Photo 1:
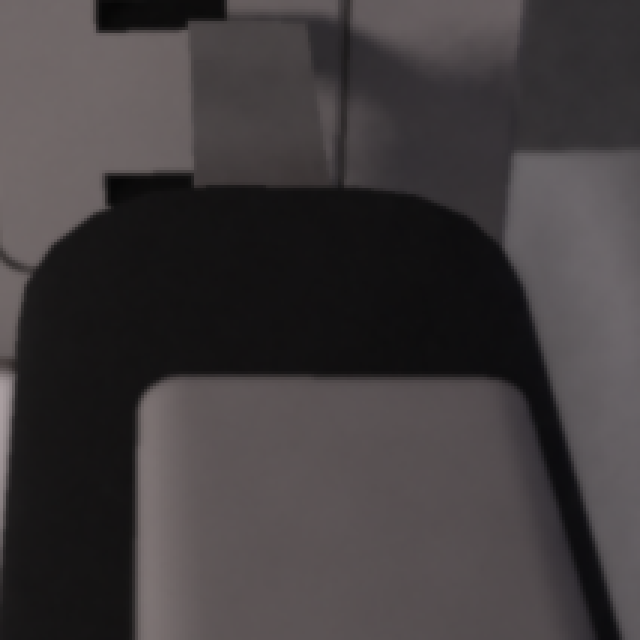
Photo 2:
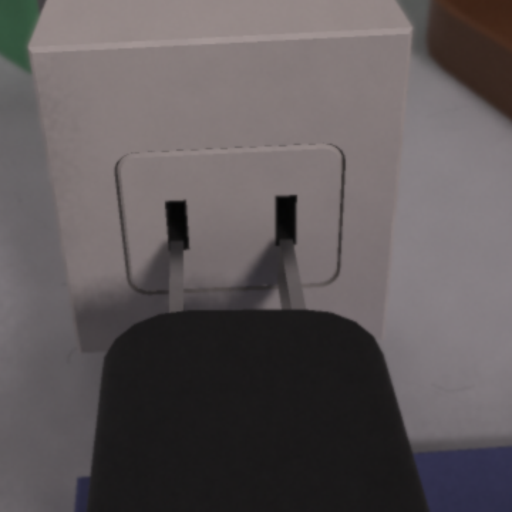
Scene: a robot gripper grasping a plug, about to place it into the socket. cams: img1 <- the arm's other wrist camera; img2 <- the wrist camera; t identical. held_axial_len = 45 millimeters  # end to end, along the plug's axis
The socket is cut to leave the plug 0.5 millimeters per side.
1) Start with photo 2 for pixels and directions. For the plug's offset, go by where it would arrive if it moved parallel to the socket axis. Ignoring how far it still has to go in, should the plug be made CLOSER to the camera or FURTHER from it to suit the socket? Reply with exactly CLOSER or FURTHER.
CLOSER
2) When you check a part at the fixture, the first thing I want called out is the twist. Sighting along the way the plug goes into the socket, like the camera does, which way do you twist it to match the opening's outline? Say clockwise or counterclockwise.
counterclockwise
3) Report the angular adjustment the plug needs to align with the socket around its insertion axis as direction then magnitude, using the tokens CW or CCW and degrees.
CCW 3
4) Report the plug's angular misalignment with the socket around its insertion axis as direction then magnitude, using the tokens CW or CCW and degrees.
CW 3
